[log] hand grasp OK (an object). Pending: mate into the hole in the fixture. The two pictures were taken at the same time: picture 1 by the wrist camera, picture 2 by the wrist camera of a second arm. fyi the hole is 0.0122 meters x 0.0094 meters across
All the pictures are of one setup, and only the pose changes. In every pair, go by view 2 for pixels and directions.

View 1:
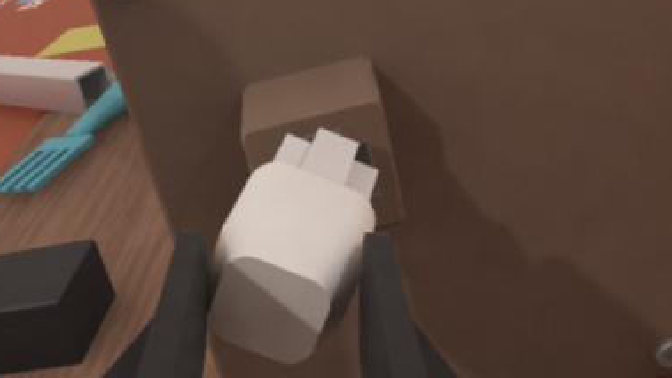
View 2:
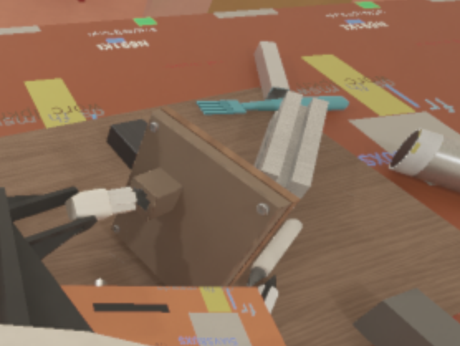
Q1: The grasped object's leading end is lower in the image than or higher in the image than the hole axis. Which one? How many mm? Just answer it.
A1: 2.0 mm higher

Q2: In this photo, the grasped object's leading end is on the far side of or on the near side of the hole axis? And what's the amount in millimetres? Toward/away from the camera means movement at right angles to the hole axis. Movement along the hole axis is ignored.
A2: 3.6 mm to the near side

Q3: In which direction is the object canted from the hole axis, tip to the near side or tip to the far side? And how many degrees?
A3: 4.0 deg to the near side

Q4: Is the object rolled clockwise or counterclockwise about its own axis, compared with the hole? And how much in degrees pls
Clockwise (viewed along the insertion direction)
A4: 32.9 deg clockwise
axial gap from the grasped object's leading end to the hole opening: 8.5 mm

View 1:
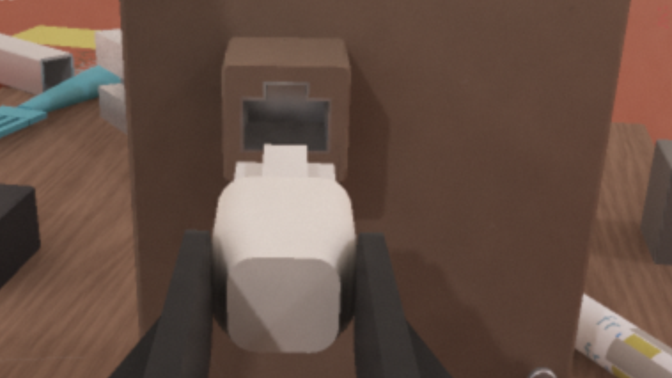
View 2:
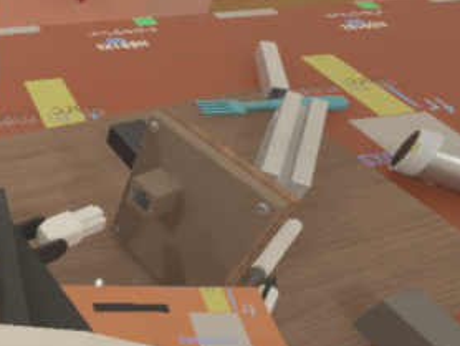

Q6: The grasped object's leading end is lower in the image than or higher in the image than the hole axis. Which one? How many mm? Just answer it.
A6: 0.0 mm

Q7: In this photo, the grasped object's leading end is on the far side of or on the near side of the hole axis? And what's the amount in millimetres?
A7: 0.0 mm

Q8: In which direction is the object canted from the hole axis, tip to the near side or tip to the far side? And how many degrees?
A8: 0.0 deg

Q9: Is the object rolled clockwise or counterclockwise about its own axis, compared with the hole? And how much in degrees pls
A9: 0.0 deg
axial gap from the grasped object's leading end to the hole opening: 27.5 mm

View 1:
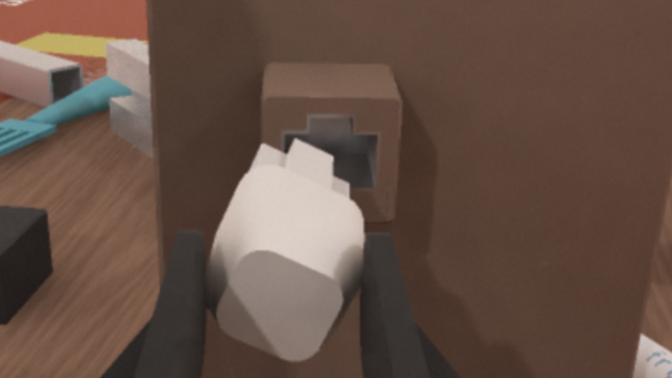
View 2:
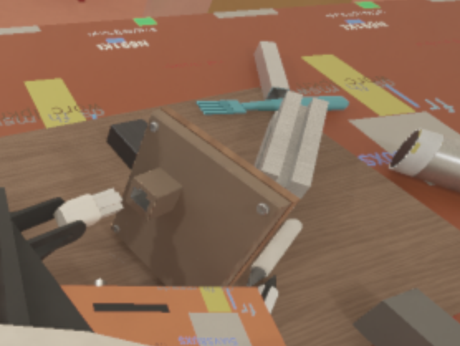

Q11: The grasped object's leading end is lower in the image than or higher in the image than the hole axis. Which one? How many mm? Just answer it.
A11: 4.4 mm higher

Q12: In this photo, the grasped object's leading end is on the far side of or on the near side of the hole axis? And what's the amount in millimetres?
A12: 2.0 mm to the far side

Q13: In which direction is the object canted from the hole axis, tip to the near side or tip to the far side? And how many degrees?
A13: 2.2 deg to the near side

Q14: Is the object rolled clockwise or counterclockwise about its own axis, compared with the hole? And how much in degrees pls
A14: 24.0 deg clockwise
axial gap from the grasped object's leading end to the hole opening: 12.8 mm

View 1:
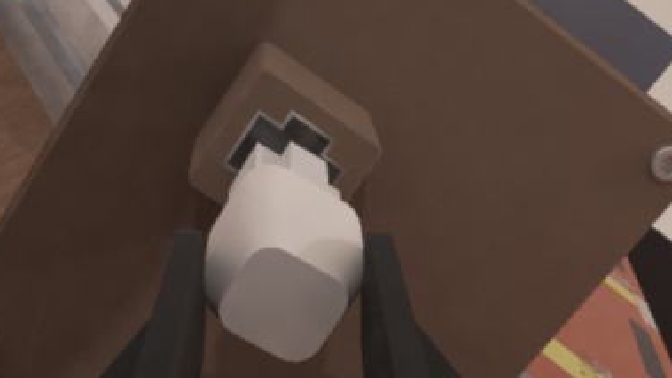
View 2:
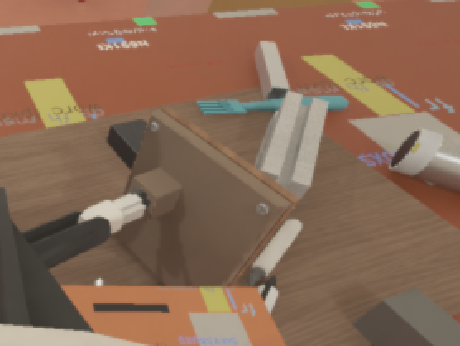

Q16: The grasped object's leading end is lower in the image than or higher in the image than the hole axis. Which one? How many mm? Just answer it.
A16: 1.8 mm lower

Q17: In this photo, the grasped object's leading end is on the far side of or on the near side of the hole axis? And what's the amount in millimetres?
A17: 0.7 mm to the far side

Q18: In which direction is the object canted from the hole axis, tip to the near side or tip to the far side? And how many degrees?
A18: 2.0 deg to the near side

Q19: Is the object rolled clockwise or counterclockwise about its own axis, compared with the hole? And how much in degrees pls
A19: 3.5 deg counterclockwise
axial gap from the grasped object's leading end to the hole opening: 2.6 mm

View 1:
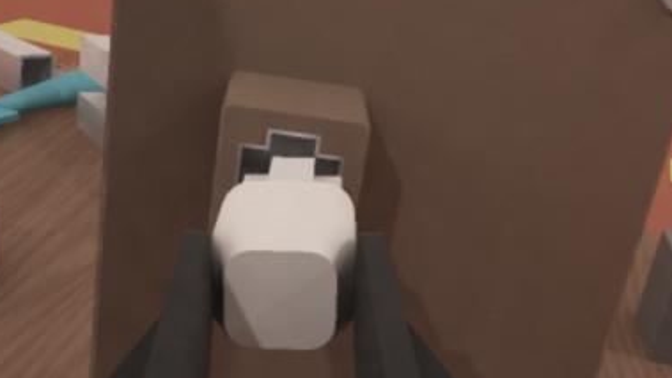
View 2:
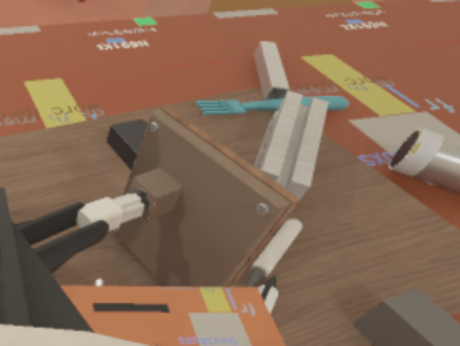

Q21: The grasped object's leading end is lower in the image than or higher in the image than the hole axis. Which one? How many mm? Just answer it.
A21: 1.6 mm lower

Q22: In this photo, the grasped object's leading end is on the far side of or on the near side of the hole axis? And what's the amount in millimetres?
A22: 0.7 mm to the far side

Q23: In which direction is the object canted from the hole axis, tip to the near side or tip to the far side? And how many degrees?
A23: 0.8 deg to the far side

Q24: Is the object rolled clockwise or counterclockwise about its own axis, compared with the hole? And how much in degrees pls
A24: 7.3 deg counterclockwise
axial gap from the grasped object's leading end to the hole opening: 3.2 mm

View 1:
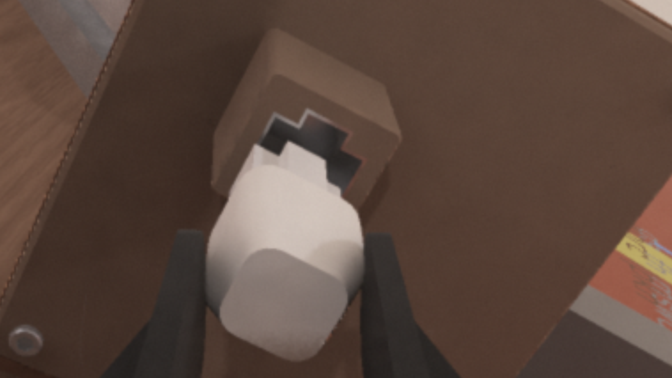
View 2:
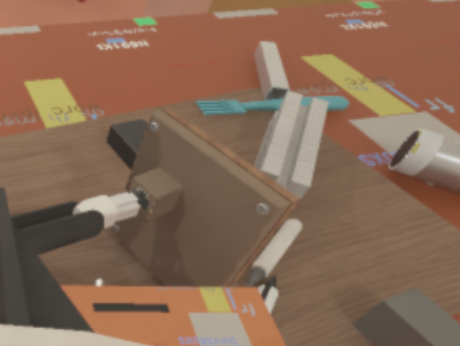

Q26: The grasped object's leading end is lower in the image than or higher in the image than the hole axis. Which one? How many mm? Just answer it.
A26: 0.4 mm lower

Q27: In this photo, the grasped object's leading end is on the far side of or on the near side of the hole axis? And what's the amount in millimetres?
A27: 3.2 mm to the far side

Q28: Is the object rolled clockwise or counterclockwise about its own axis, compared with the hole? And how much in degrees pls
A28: 0.1 deg clockwise
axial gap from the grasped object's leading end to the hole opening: 3.2 mm
